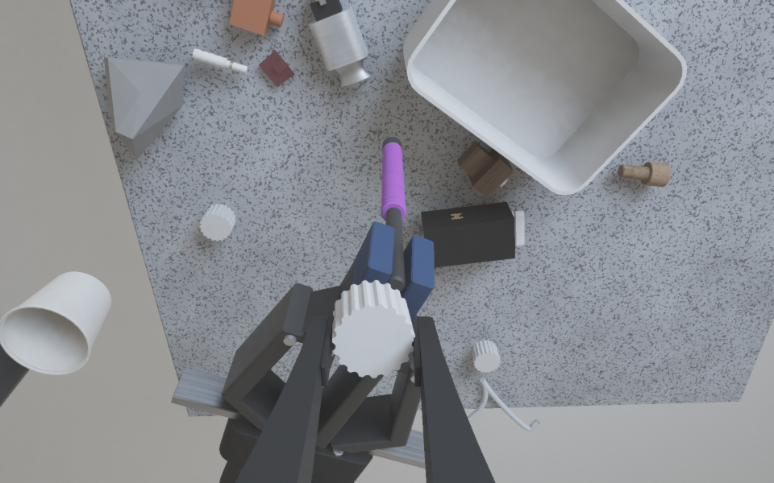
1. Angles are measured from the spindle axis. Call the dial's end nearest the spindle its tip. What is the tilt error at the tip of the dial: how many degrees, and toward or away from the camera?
10° away from the camera
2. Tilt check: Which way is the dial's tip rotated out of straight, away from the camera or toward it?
The tip is rotated 10° away from the camera.
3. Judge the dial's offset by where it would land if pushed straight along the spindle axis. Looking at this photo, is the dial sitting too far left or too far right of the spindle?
It's sitting too far left.
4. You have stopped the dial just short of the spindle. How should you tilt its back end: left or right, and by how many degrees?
Left, 5°
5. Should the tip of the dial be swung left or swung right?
It should be swung right.
